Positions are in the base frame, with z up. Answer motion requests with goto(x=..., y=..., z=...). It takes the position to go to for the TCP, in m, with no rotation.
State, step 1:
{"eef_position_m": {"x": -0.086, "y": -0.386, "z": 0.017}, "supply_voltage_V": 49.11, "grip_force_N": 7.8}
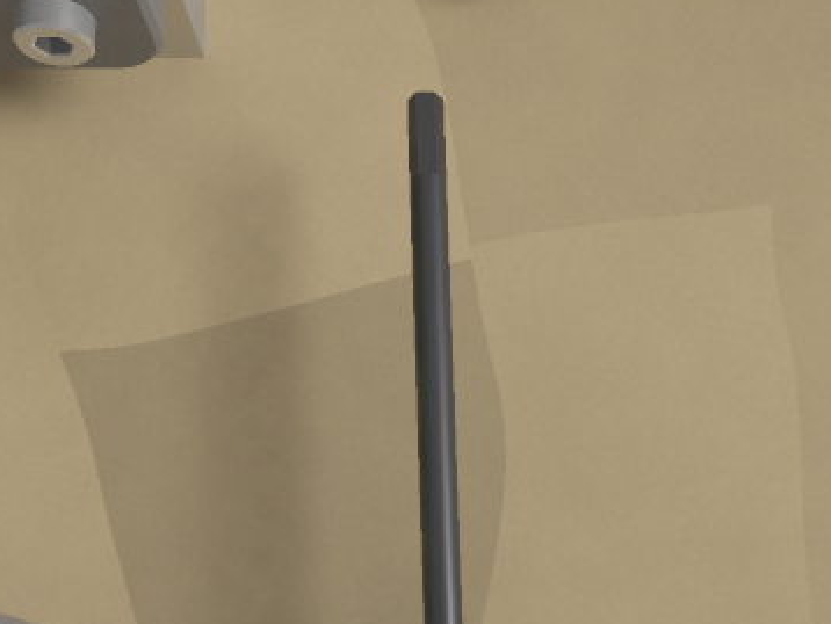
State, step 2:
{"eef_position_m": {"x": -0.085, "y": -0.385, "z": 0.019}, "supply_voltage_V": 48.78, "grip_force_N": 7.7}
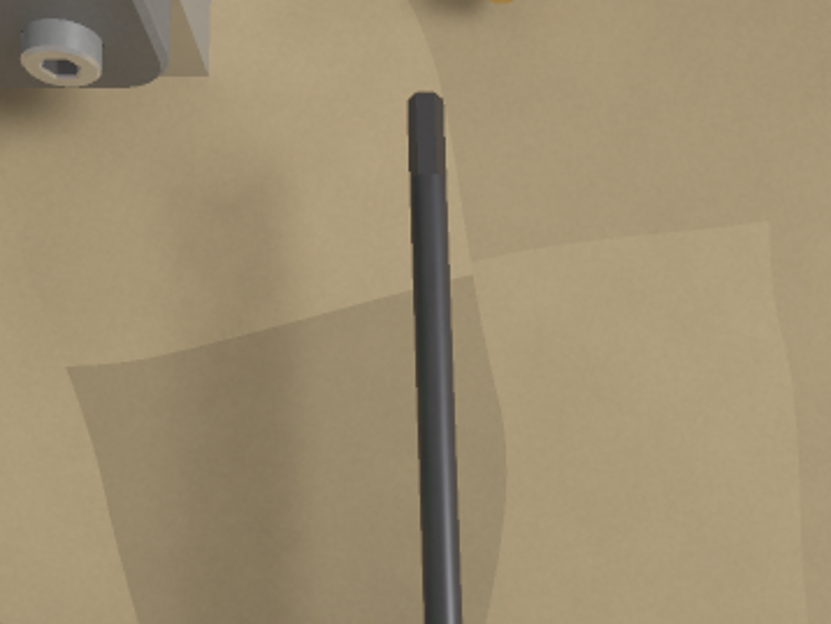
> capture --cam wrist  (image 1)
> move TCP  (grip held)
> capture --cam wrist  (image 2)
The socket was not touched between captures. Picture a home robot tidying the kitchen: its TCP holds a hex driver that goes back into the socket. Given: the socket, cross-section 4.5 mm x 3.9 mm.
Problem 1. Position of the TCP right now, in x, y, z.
{"x": -0.085, "y": -0.385, "z": 0.019}
